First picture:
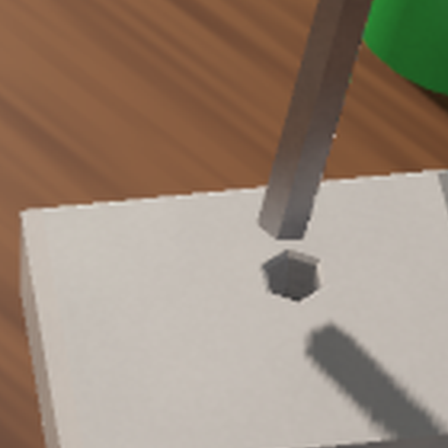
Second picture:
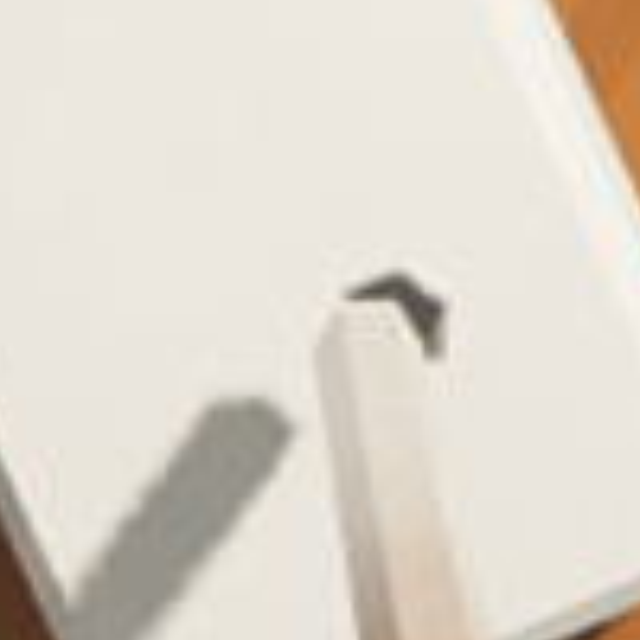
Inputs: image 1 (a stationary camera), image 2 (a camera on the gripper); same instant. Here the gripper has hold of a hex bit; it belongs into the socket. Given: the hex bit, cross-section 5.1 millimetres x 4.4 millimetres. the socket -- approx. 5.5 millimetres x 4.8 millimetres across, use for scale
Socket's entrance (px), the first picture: [294, 275]
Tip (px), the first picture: [282, 225]
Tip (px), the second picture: [366, 344]
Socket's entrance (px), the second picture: [389, 331]
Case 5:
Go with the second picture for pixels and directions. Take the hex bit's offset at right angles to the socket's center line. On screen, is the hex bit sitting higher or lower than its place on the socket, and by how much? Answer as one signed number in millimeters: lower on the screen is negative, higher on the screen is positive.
+1.4 mm
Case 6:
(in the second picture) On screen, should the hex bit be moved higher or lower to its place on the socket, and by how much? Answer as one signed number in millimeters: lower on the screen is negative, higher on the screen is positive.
-1.4 mm
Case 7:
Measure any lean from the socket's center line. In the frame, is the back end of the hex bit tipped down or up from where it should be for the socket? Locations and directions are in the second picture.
down
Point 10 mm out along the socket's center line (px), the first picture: [300, 205]
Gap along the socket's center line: 7.6 mm
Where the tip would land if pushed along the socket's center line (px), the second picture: [375, 303]
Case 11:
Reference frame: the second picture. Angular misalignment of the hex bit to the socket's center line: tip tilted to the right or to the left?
Left
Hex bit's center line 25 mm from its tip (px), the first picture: [340, 19]
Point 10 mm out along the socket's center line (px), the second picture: [377, 388]
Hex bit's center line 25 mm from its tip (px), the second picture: [413, 584]
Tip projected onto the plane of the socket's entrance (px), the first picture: [277, 277]
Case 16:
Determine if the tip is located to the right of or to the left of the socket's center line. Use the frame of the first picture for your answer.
Left
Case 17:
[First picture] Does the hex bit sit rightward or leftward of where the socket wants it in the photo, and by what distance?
Leftward, 1.5 mm
